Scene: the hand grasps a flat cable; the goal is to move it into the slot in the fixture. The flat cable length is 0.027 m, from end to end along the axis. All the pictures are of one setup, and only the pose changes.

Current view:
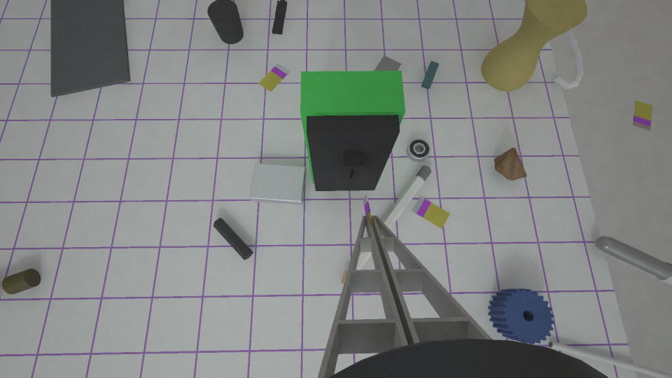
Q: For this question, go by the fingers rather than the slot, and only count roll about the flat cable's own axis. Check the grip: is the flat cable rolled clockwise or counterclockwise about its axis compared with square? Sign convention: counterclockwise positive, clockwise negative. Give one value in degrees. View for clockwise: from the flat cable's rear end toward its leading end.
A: 0
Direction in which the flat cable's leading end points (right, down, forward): [-0.18, -0.95, 0.24]
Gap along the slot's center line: 14.2 mm

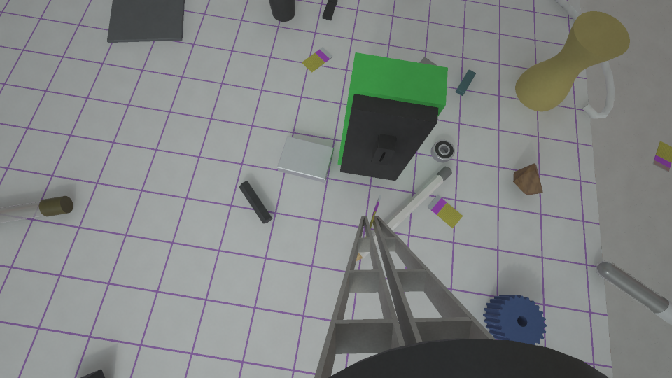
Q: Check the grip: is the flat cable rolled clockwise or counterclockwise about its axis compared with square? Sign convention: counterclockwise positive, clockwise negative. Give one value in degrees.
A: 0
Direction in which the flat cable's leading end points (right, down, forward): [0.33, -0.90, 0.28]
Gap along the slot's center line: 28.9 mm

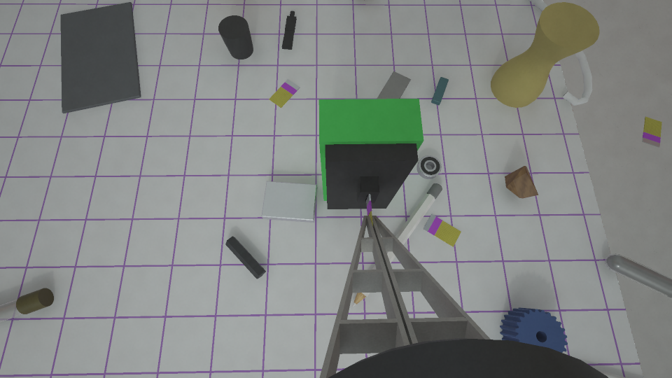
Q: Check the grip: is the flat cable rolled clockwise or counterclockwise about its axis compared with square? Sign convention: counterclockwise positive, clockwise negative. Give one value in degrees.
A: 0
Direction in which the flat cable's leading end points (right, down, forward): [-0.06, -0.95, 0.30]
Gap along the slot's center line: 0.2 mm

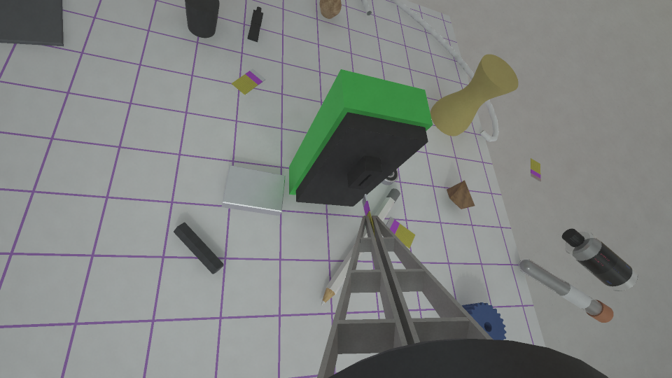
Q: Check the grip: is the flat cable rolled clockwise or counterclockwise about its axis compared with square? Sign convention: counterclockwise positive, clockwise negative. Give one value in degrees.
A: -1
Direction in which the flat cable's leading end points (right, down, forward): [-0.20, -0.93, 0.30]
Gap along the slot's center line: 9.8 mm

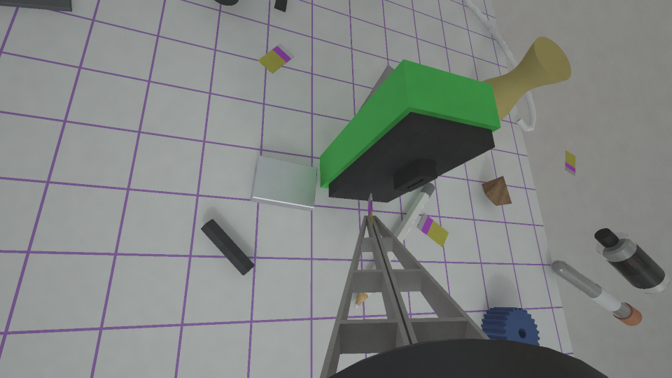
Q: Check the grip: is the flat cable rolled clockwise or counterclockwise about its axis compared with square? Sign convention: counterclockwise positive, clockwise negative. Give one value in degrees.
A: 0
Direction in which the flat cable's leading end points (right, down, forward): [0.01, -0.94, 0.35]
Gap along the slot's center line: 0.9 mm

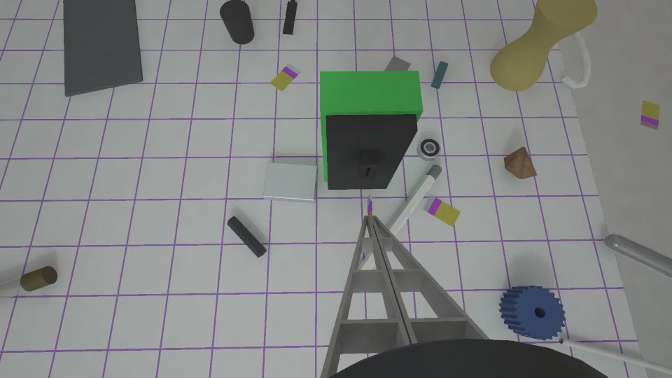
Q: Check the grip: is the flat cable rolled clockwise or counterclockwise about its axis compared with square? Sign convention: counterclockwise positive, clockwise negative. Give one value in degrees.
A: 0
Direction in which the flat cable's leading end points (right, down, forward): [-0.02, -0.95, 0.30]
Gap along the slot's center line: 15.6 mm

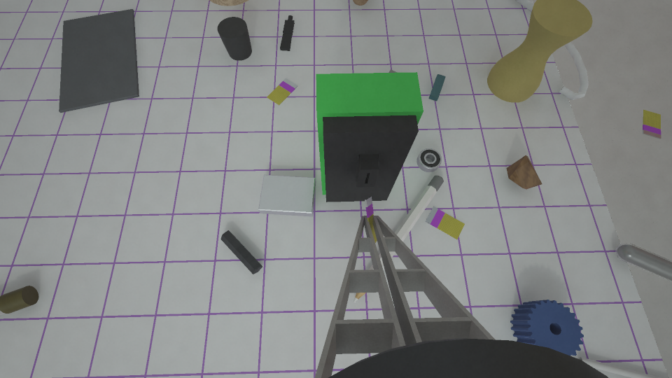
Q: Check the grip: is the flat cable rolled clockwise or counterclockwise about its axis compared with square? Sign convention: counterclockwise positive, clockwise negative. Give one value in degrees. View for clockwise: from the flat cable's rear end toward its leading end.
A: 19
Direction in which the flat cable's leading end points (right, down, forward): [-0.14, -0.99, -0.07]
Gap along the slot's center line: 10.7 mm
